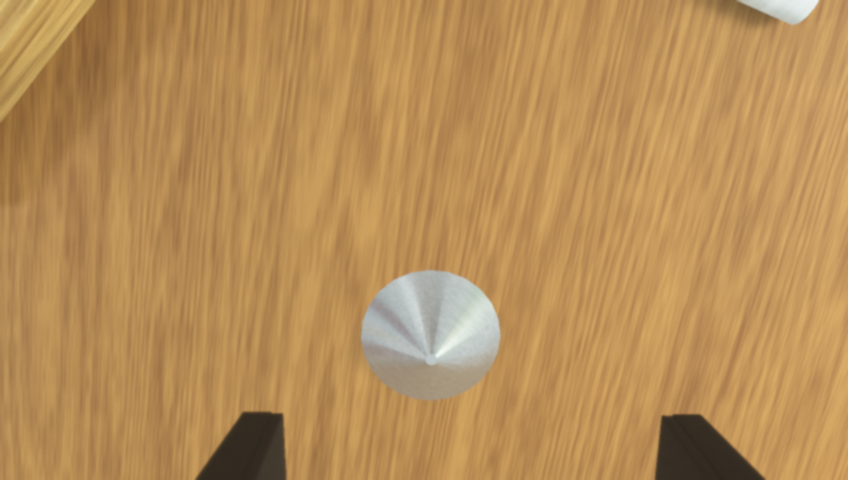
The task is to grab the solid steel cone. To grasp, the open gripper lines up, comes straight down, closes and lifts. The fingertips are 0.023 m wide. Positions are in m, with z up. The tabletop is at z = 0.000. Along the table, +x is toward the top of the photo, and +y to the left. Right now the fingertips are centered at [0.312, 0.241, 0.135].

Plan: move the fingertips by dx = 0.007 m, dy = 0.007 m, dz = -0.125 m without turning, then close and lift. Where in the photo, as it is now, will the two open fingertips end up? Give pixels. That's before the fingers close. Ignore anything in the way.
[335, 257] and [521, 258]

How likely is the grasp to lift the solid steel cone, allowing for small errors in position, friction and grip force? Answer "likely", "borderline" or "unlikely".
unlikely

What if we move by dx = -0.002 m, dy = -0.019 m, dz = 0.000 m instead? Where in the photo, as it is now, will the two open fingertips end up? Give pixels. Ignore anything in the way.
[384, 475] and [750, 477]

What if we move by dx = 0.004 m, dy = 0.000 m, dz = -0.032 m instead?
[313, 375] and [608, 377]

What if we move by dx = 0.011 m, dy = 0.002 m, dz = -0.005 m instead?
[280, 400] and [642, 402]

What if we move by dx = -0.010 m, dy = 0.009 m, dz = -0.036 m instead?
[282, 416] and [564, 418]

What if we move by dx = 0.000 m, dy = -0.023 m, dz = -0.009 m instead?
[409, 441] and [753, 443]

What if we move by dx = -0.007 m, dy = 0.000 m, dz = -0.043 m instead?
[320, 395] and [591, 396]
